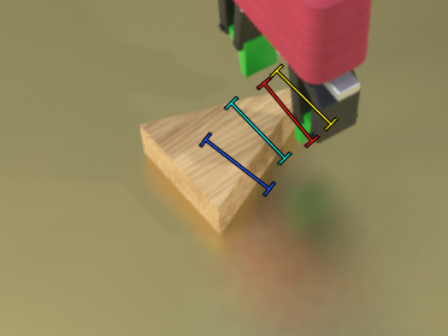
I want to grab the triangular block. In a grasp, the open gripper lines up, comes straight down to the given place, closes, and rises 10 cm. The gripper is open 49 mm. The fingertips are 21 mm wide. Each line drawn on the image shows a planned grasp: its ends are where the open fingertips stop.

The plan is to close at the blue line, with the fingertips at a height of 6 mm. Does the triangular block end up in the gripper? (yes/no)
no
